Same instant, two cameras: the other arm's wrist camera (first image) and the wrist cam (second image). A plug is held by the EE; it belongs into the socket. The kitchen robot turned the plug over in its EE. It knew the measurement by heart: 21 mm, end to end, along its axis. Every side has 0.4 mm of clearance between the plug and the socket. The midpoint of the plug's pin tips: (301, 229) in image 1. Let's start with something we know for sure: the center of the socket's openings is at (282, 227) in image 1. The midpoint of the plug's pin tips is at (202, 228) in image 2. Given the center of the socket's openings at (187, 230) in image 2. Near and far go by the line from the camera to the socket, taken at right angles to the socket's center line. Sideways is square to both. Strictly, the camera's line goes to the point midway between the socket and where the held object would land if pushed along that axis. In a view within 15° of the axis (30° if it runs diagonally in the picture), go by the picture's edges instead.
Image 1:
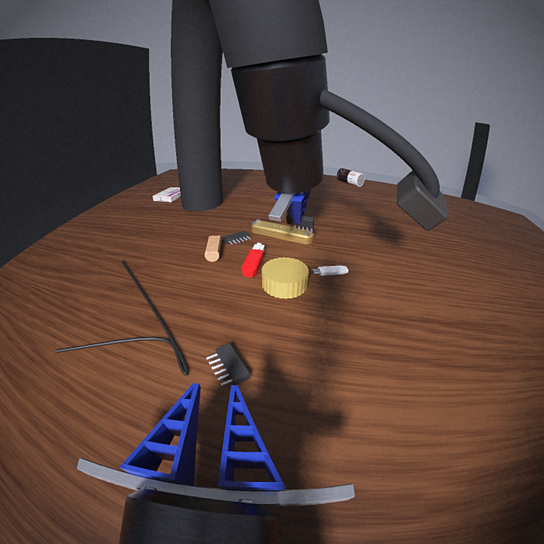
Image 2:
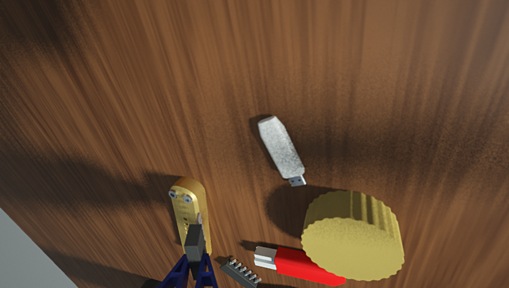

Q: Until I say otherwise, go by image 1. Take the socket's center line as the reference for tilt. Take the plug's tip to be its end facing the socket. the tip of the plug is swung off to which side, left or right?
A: right

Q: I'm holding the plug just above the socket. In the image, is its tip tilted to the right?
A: Yes

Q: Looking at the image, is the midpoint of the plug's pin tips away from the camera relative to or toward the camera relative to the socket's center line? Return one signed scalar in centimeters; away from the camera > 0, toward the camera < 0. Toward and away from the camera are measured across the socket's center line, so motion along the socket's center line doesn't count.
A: -3.4

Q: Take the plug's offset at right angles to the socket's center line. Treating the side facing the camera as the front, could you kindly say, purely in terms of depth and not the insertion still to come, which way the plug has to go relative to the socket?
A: Toward the back

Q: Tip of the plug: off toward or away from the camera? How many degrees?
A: Away, 20°
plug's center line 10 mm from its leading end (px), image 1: (300, 223)
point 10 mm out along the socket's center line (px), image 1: (283, 220)
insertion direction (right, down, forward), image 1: [-0.02, 0.84, 0.54]
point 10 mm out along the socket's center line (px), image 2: (179, 242)
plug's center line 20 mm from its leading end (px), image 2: (195, 263)
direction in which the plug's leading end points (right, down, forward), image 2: [-0.03, -0.56, 0.82]
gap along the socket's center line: 1.4 cm
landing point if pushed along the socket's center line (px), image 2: (214, 209)
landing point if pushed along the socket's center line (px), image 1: (300, 240)
